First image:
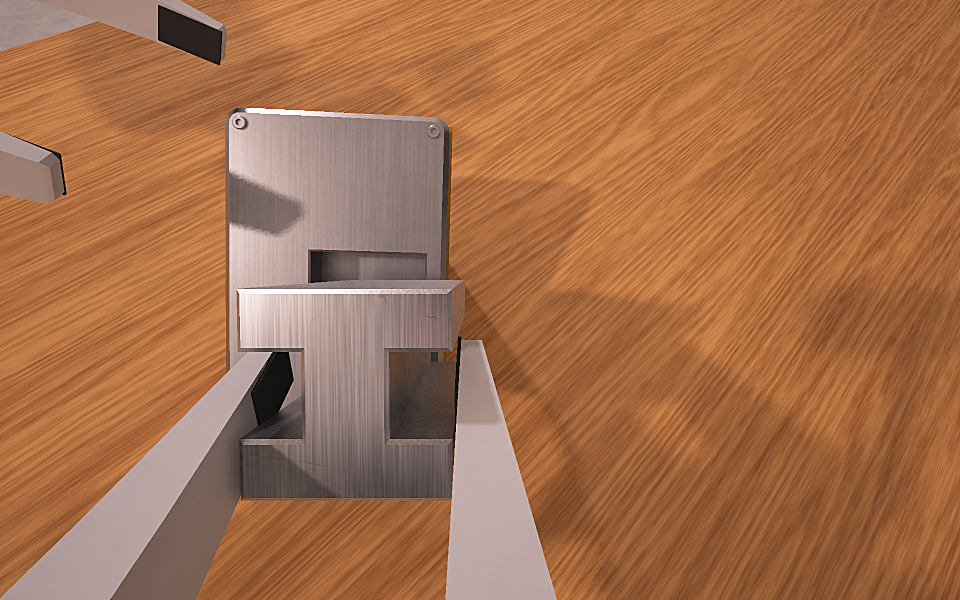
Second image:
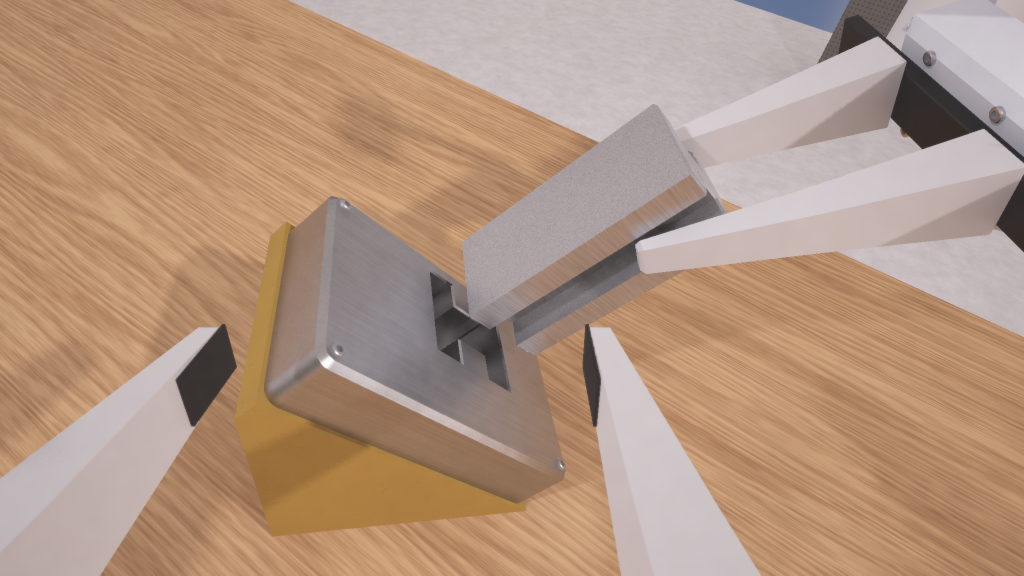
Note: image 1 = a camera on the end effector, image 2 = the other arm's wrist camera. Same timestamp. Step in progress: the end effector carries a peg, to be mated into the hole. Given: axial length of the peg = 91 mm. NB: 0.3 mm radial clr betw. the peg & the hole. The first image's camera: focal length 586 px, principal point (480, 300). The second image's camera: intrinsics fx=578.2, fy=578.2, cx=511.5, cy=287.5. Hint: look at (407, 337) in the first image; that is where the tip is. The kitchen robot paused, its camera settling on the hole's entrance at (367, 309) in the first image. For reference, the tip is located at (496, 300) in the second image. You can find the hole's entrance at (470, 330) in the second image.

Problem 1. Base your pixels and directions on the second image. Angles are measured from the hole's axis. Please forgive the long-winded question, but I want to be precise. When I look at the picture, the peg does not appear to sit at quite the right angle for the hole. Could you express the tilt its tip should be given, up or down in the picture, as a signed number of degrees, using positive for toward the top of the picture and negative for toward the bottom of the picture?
-2°

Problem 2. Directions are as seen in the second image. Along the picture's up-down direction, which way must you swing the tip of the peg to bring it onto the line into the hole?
Downward

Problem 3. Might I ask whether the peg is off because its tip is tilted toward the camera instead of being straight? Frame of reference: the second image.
No

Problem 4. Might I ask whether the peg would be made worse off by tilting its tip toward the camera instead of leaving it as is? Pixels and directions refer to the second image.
No

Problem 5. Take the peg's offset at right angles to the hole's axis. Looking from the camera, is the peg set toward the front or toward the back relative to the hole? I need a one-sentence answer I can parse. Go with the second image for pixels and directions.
It is set toward the back.

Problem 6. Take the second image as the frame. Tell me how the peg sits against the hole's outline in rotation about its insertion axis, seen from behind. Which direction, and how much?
Counterclockwise, 2 degrees

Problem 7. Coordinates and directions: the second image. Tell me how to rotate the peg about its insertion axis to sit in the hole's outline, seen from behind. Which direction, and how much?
Clockwise, 2 degrees

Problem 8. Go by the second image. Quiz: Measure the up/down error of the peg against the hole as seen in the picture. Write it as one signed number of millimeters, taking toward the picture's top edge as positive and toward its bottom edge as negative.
+3.9 mm

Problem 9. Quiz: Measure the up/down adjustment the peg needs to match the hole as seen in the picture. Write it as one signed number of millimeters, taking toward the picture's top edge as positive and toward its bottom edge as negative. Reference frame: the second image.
-3.9 mm

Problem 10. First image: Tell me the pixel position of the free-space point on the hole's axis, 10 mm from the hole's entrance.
(363, 312)

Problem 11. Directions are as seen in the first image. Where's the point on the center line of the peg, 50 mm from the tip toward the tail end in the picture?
(382, 360)

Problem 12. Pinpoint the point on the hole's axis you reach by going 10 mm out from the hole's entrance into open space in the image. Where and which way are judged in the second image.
(489, 316)

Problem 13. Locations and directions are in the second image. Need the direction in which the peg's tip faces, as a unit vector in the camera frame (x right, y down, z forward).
[-0.76, 0.49, 0.42]

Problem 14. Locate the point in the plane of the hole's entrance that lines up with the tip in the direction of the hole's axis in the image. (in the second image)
(478, 312)

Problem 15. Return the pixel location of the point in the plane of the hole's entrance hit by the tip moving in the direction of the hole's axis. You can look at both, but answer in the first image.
(408, 333)
